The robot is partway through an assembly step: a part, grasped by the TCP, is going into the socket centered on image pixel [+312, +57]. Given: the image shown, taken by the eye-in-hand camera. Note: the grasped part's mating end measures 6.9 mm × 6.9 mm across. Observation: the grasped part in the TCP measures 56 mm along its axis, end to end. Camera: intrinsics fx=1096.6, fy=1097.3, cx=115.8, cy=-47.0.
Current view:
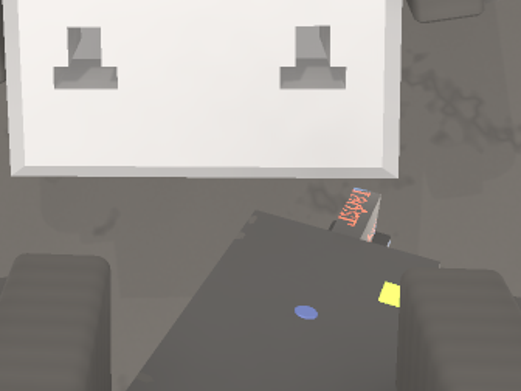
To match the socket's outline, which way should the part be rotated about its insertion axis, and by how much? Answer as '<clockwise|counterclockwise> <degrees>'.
counterclockwise 8
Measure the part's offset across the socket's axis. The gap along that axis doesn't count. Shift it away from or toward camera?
Toward
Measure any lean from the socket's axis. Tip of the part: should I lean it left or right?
Left.
